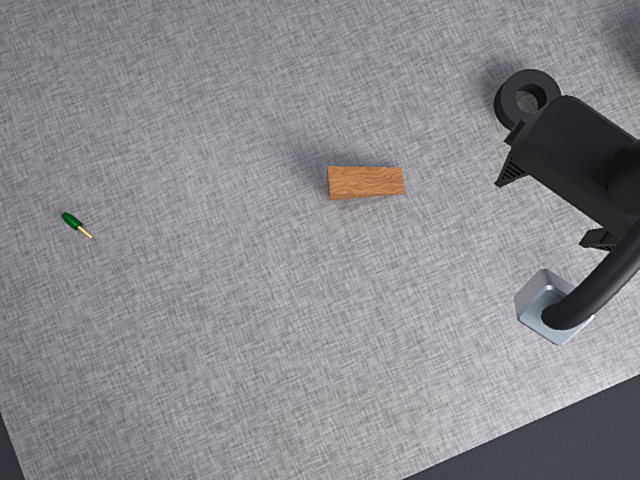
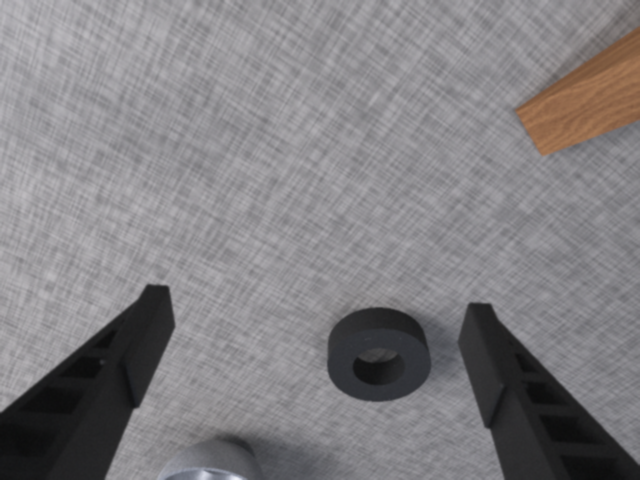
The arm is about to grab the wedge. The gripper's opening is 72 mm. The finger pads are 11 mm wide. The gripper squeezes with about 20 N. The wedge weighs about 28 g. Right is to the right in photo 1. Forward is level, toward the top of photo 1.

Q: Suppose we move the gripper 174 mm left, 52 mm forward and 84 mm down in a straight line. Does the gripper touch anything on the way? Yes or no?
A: No
